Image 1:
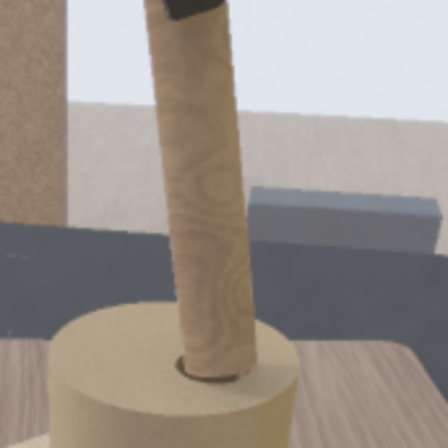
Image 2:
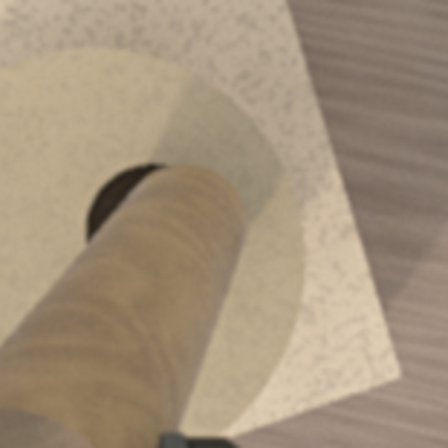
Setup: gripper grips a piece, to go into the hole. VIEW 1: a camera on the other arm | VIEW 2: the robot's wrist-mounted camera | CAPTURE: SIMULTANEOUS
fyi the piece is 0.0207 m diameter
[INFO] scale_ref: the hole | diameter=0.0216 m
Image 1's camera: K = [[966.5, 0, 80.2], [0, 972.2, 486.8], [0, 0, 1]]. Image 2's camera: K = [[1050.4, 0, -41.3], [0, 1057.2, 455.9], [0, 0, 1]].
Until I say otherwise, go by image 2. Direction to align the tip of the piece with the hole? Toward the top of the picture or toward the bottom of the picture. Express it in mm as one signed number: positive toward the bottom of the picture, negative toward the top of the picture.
1
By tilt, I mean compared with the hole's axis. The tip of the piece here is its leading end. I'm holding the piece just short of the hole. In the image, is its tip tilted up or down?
Up
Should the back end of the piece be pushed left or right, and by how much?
Right, 12°
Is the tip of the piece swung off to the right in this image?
Yes.
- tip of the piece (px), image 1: (221, 365)
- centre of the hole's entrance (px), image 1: (212, 366)
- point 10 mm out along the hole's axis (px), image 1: (215, 334)
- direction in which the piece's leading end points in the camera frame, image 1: [0.15, 0.91, 0.40]
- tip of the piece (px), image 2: (183, 228)
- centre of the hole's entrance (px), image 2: (148, 229)
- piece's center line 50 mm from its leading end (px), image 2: (128, 322)
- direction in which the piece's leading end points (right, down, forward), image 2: [0.32, -0.42, 0.85]
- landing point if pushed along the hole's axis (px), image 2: (181, 226)
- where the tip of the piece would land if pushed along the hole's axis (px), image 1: (220, 374)
